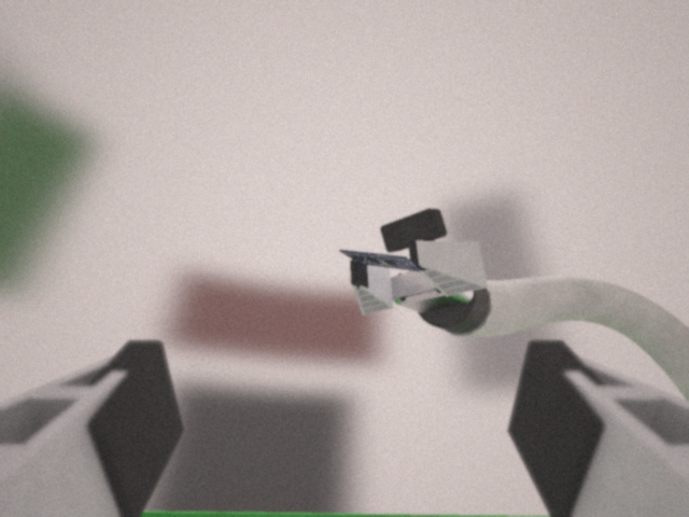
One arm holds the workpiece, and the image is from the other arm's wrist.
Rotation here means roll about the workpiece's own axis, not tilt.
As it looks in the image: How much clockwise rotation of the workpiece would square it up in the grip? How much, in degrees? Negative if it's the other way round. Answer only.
-21

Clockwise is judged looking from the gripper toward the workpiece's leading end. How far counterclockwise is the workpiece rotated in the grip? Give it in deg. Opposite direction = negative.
21

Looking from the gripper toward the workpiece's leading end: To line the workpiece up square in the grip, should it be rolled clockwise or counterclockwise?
Clockwise

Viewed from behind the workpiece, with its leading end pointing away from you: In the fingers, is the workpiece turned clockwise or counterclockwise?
Counterclockwise
